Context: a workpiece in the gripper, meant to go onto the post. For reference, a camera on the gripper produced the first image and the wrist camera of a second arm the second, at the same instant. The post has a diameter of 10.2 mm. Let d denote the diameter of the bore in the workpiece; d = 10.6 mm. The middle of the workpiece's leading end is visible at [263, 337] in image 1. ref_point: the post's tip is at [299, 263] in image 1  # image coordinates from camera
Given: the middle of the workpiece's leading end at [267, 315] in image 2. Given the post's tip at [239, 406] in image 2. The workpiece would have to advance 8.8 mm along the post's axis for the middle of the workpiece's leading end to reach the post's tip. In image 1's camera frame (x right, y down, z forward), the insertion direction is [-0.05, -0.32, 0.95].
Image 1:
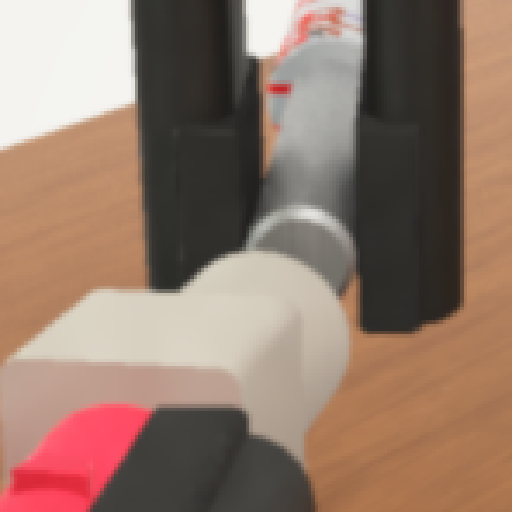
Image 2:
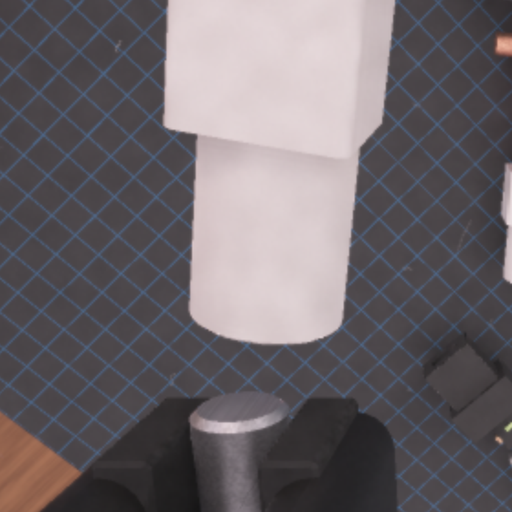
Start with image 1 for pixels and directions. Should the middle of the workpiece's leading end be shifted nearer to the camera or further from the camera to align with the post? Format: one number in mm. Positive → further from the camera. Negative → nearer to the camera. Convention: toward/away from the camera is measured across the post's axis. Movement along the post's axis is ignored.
-4.4

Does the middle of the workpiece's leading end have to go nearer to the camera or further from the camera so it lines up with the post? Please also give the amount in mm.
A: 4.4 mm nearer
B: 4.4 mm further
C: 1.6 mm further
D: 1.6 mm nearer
A

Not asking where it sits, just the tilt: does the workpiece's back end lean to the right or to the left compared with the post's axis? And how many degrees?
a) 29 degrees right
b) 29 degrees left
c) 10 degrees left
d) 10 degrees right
c

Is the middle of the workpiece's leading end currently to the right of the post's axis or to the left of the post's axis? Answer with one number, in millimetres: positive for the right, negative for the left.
-1.8

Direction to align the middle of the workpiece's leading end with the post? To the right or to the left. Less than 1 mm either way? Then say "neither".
Right

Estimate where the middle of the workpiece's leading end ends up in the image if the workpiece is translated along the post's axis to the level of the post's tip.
[270, 304]

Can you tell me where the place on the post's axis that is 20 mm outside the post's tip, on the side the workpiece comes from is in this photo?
[285, 339]

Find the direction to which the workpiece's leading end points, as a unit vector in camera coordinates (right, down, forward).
[0.12, -0.27, 0.96]

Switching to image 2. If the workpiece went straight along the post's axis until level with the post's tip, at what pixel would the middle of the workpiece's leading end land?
[274, 392]

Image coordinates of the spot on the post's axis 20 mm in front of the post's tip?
[218, 219]

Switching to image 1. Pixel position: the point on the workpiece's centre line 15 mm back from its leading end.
[216, 391]
